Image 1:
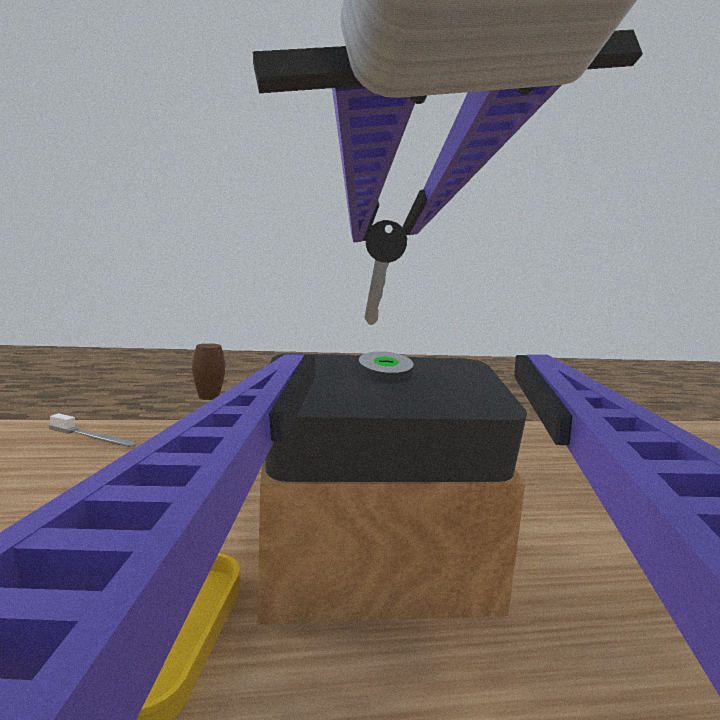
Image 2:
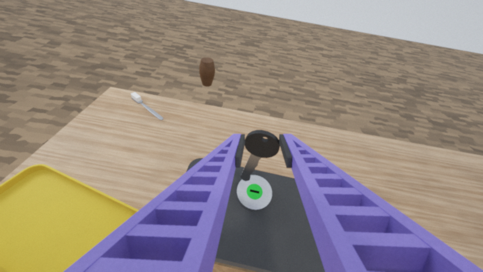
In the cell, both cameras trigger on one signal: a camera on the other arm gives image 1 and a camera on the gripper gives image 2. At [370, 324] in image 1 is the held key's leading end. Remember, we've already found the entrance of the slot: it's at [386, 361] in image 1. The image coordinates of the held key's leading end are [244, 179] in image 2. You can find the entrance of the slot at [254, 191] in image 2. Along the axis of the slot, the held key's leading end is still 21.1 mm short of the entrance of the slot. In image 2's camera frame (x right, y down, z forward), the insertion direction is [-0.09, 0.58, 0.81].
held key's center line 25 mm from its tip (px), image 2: [253, 161]

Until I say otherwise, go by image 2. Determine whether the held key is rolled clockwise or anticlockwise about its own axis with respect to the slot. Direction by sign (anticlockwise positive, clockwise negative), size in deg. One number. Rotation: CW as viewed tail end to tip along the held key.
-5
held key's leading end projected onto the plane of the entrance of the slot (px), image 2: [241, 190]

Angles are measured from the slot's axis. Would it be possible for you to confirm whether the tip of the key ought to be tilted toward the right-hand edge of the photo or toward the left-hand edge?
It ought to be tilted toward the right-hand edge.

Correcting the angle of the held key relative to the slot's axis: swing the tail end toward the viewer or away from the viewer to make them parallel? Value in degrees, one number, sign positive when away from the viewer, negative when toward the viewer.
-8

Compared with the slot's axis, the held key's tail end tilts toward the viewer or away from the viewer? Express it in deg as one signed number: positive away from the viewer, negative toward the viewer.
8
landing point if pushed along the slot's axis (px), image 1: [367, 361]
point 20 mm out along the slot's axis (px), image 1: [389, 326]
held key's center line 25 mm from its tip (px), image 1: [379, 276]

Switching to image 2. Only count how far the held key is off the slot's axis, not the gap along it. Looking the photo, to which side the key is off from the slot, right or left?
Left
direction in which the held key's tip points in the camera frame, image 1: [-0.18, 0.95, 0.24]
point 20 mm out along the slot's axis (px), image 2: [258, 181]

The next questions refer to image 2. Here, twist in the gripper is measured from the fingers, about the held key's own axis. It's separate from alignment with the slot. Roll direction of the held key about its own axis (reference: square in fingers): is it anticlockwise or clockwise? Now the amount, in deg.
12° clockwise
